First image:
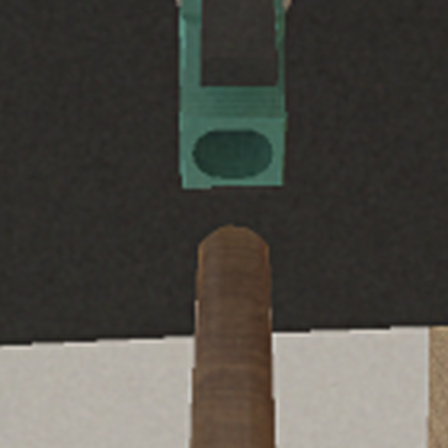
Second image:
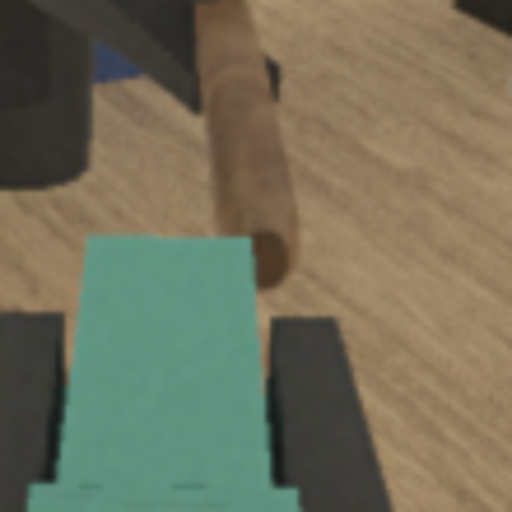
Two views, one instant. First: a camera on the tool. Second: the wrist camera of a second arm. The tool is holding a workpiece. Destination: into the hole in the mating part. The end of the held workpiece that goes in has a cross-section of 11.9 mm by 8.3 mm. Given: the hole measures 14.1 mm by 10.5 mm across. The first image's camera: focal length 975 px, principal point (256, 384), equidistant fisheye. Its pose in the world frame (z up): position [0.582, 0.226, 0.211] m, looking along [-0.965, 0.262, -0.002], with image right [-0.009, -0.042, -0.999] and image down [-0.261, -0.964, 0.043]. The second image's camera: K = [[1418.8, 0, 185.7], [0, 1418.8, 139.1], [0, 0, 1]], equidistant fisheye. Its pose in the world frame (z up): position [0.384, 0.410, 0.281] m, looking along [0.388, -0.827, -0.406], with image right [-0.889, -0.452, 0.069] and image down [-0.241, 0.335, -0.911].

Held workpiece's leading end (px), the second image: (262, 261)

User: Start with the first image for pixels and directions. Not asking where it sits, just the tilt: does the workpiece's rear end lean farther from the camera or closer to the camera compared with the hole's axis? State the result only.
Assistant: Closer

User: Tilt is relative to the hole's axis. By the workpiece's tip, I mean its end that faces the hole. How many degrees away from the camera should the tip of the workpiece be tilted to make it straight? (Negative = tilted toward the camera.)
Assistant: -2.0°
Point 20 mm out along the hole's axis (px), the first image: (233, 225)

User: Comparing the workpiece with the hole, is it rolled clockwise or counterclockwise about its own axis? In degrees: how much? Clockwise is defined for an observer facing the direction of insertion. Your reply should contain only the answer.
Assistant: Clockwise, 3.0°

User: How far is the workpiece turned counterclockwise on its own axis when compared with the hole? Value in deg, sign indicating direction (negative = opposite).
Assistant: -3.0

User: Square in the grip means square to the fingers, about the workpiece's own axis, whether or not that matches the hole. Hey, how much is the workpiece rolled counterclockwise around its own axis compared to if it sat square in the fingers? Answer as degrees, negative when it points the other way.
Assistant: -2.5
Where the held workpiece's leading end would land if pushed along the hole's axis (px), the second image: (268, 323)
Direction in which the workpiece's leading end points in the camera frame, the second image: [0.03, 0.43, -0.90]
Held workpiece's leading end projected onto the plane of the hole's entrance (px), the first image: (233, 197)

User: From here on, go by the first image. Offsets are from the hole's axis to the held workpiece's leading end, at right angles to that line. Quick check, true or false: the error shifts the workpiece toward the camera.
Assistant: False

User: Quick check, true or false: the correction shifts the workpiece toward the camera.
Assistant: True
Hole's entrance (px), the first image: (232, 154)
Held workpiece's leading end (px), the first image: (234, 238)
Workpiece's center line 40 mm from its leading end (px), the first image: (232, 410)

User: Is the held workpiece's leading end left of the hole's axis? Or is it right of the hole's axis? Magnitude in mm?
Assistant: Right, 0.1 mm

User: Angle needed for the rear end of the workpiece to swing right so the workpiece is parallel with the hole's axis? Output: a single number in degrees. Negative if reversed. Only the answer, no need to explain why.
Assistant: 0.6
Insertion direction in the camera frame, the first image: [-0.02, -0.74, 0.67]
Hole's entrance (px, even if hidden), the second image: (167, 320)
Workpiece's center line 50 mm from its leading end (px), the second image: (231, 69)

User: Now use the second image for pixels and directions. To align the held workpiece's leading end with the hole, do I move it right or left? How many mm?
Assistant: Left, 9.4 mm

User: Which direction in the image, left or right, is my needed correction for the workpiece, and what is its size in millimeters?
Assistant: Left, 9.4 mm
